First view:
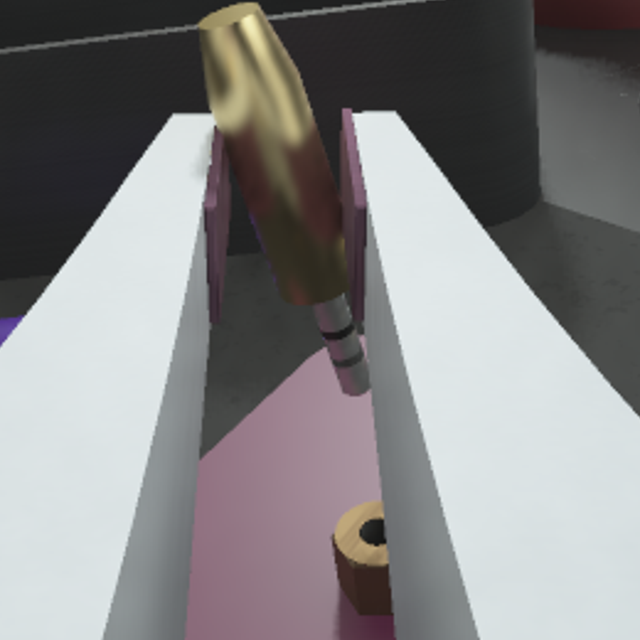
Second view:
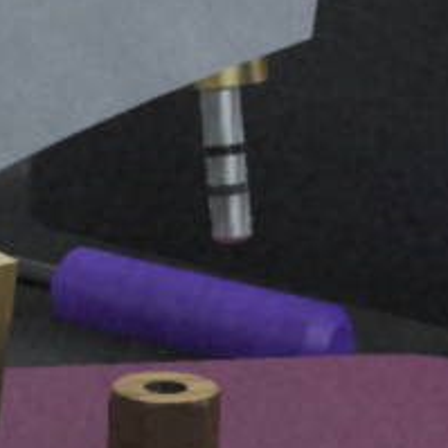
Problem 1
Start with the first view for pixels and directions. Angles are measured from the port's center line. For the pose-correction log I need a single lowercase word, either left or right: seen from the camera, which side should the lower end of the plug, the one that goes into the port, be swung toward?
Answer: left

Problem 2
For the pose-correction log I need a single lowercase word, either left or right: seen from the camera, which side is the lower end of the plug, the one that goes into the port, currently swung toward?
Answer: right

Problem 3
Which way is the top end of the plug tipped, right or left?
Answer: It's tipped left.

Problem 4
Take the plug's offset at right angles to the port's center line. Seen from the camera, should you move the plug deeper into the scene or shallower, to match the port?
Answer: Shallower

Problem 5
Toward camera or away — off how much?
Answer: 8.7 mm away from the camera.
